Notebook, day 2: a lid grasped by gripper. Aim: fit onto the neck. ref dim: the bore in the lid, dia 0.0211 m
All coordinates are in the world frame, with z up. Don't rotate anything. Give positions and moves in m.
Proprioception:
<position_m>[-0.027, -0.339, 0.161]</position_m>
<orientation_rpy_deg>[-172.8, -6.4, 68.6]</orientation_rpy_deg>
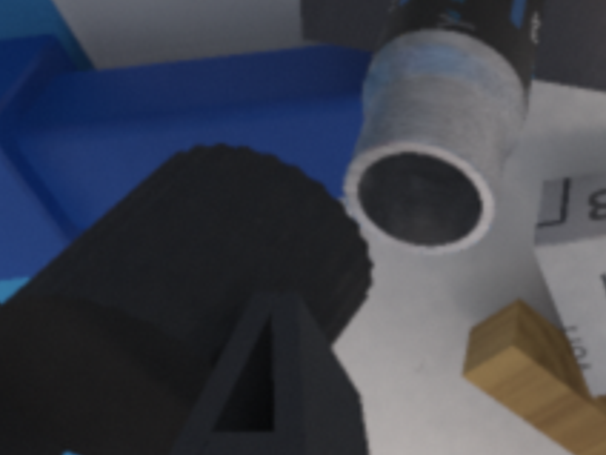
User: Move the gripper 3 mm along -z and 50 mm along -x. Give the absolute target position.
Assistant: [-0.077, -0.339, 0.158]

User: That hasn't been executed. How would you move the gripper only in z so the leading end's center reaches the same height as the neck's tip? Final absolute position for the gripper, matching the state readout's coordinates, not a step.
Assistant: [-0.027, -0.339, 0.146]
